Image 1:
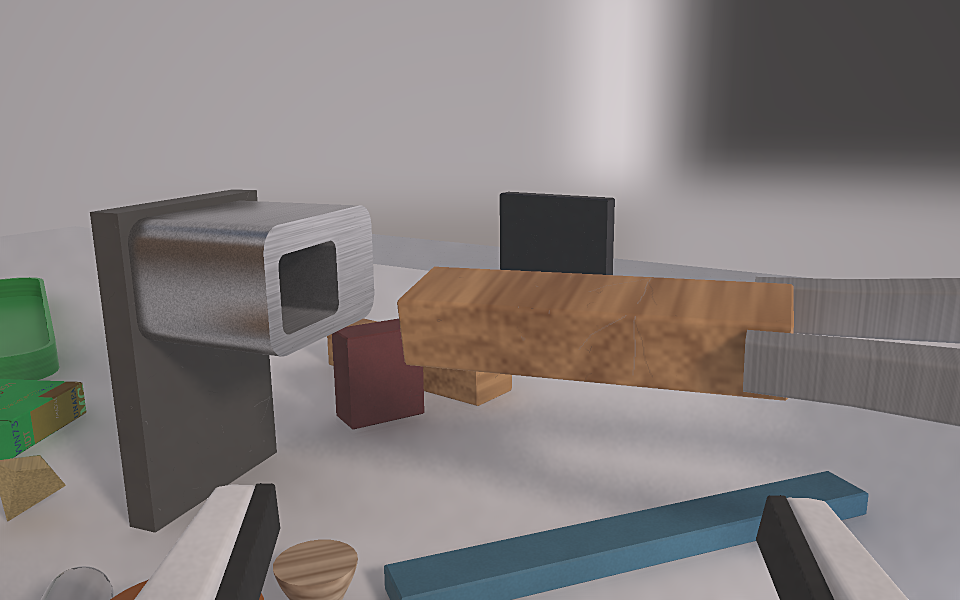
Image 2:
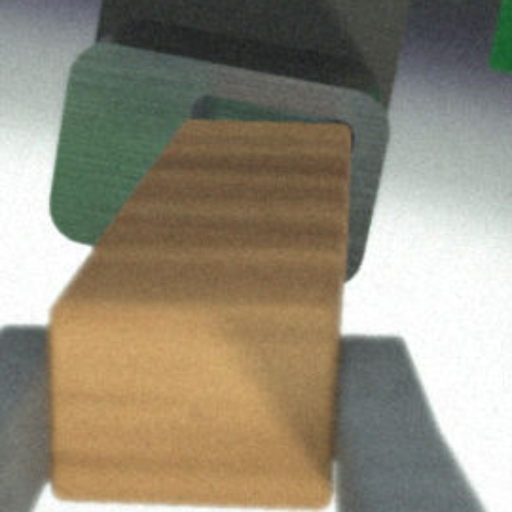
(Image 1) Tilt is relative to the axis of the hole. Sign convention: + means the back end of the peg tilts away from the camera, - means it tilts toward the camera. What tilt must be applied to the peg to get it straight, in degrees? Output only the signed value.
-1.6

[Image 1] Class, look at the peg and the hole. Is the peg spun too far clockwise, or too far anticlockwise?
anticlockwise

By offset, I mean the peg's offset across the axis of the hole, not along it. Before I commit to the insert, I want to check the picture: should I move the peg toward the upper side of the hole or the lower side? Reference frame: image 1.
Move it toward the upper side in the picture.

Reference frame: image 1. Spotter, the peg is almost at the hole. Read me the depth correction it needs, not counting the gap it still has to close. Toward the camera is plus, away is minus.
+1 mm

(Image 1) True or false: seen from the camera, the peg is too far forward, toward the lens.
False

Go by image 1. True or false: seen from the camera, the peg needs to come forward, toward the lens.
True
